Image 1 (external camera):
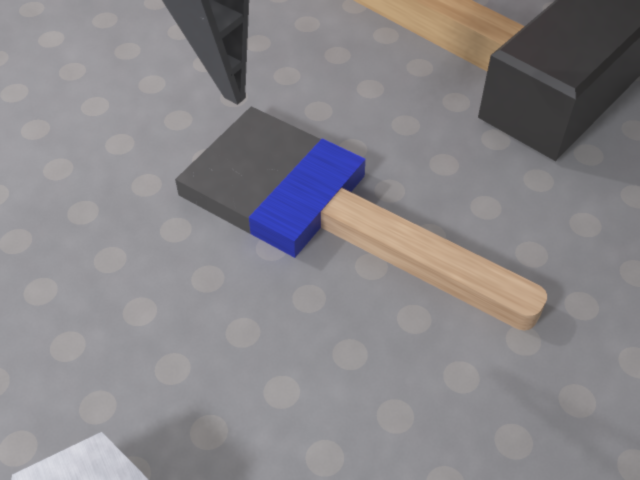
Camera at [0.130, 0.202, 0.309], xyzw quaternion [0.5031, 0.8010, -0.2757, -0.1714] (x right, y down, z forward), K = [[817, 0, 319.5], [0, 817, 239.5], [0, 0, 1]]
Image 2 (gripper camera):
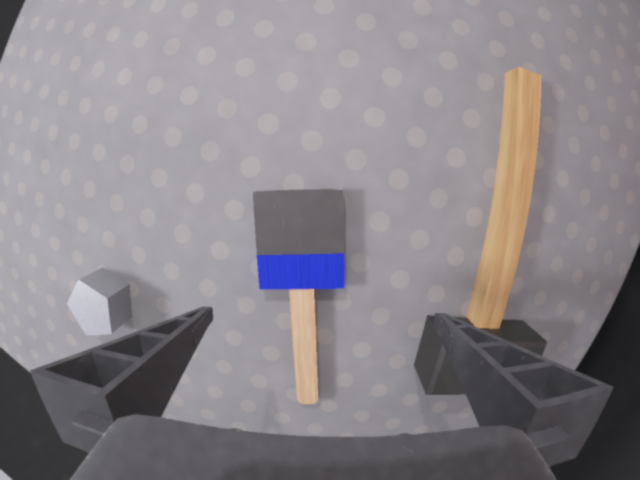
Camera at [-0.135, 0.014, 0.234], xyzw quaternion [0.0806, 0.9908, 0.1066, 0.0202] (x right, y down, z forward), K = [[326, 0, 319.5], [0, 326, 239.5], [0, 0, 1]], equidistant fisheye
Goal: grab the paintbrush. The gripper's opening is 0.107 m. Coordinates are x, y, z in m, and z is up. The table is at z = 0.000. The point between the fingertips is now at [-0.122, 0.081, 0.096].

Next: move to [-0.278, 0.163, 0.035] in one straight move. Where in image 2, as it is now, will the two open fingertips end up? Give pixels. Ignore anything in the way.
[474, 342] and [575, 331]

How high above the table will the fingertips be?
0.035 m

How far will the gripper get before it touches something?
About 0.153 m

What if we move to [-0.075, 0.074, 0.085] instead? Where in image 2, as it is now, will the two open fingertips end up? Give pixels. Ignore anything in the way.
[144, 299] and [336, 312]

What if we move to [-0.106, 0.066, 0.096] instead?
[176, 288] and [399, 298]

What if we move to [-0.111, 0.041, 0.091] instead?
[176, 235] and [402, 240]

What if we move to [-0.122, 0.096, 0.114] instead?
[209, 358] and [445, 363]
